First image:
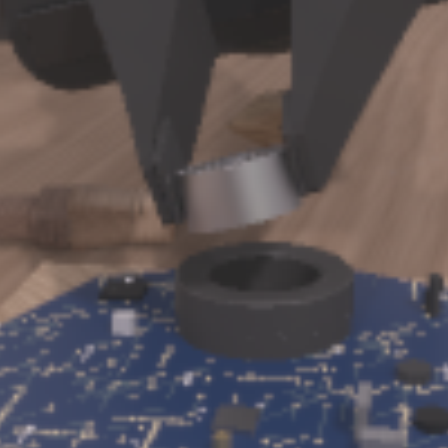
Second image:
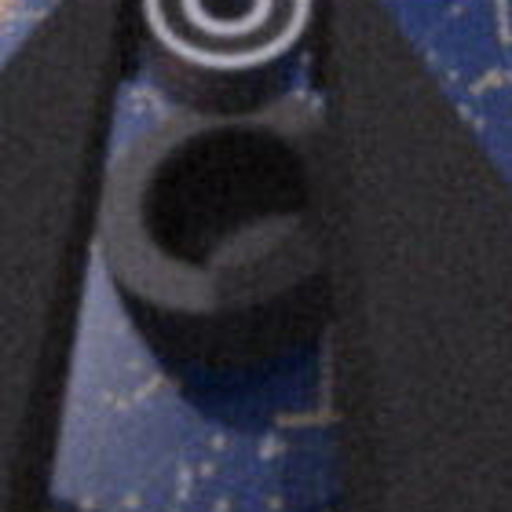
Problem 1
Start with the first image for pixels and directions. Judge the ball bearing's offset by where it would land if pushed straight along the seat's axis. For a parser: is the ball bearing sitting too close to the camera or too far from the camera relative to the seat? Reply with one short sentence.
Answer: It is too close to the camera.
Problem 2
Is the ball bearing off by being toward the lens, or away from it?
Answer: Toward the lens, 11.4 mm.
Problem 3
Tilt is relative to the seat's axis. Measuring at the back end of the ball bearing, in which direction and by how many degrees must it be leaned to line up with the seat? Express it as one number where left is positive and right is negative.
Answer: -12.8°
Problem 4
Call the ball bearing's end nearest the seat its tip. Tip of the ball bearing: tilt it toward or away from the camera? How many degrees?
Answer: Away, 9.6°
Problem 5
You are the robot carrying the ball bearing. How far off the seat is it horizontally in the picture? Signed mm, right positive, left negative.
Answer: -3.3 mm
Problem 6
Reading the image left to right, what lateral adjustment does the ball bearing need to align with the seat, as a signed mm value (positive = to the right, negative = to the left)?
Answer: +3.3 mm
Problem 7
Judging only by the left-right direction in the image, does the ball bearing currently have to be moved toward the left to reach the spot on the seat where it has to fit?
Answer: No
